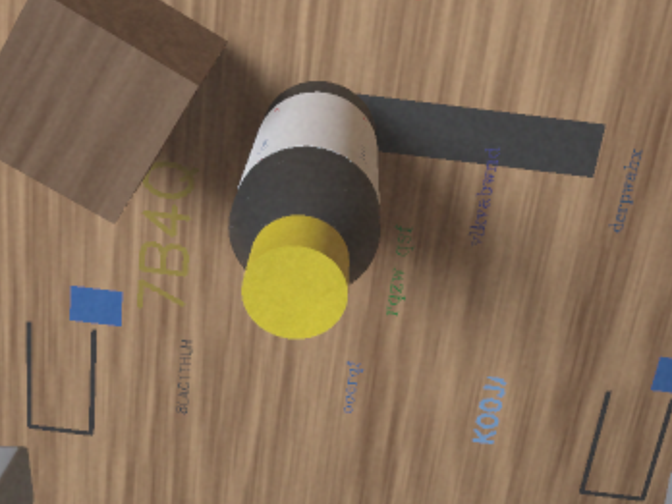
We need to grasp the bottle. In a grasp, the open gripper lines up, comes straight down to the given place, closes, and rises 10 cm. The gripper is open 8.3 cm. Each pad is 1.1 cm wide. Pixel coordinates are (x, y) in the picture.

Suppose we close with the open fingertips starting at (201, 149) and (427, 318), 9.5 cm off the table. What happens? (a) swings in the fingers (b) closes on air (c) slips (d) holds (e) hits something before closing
d
